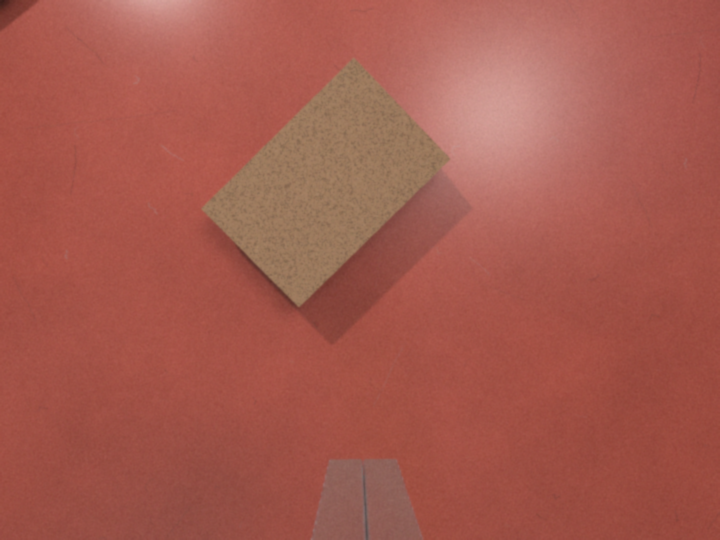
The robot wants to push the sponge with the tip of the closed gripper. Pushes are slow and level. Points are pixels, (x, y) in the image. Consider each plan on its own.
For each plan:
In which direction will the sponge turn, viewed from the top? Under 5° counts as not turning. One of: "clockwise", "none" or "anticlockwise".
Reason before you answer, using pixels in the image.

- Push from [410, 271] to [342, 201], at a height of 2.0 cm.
Center of mass: [327, 186]
The line of the push goes through the center of mass.
That leaves almost no lever to turn it.
Answer: none

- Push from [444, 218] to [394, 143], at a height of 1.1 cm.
Center of mass: [327, 186]
Looking along the push, its line passes 4.1 cm right of the center of mass.
Pushing on the right turns it counterclockwise.
Answer: anticlockwise

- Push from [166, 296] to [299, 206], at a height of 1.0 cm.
Center of mass: [327, 186]
The line of the push goes through the center of mass.
That leaves almost no lever to turn it.
Answer: none

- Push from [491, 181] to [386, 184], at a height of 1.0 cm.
Center of mass: [327, 186]
Looking along the push, its line passes 0.1 cm right of the center of mass.
The fingertip meets that side 48° from head-on, so it slides along it, and the force ends up right of the center of mass.
That turns it counterclockwise.
Answer: anticlockwise

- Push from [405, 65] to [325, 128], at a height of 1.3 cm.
Center of mass: [327, 186]
Looking along the push, its line passes 2.4 cm right of the center of mass.
Pushing on the right turns it counterclockwise.
Answer: anticlockwise

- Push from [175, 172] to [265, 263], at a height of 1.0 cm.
Center of mass: [327, 186]
Looking along the push, its line passes 5.0 cm right of the center of mass.
Pushing on the right turns it counterclockwise.
Answer: anticlockwise
